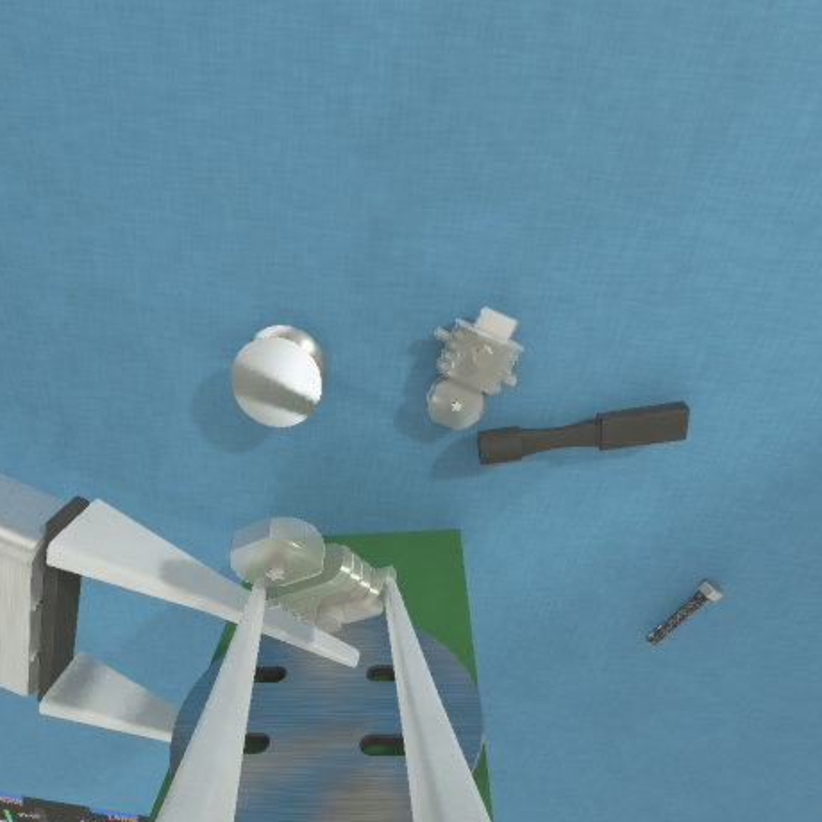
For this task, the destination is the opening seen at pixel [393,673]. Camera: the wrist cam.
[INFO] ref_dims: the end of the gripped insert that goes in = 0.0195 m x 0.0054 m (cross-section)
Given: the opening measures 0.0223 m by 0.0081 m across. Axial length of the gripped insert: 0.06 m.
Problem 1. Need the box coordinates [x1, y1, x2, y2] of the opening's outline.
[368, 666, 419, 680]

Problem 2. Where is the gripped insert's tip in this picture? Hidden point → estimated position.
(362, 613)

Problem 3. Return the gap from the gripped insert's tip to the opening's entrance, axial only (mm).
48 mm

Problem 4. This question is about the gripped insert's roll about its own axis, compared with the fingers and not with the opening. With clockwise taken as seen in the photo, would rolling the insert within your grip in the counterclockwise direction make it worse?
No

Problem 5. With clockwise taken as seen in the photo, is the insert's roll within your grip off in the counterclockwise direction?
No

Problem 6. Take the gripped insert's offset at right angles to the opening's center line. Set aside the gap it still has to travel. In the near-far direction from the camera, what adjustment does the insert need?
Move it farther from the camera.

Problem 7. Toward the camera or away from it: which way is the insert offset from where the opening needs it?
Toward

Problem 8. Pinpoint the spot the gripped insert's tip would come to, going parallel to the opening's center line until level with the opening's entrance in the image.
(374, 701)

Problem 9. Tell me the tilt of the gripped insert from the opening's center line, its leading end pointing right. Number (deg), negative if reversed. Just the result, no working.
30

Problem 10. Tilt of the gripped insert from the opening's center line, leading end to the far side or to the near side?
far side

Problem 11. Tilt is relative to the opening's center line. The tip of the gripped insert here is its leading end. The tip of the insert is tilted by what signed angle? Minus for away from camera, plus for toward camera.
-18°

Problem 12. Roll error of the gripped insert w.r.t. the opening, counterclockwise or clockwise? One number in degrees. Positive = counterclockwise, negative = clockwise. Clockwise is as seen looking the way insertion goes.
-7

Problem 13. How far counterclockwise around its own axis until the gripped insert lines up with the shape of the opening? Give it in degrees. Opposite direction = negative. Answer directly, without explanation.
7

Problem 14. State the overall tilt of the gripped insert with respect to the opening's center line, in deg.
35 deg
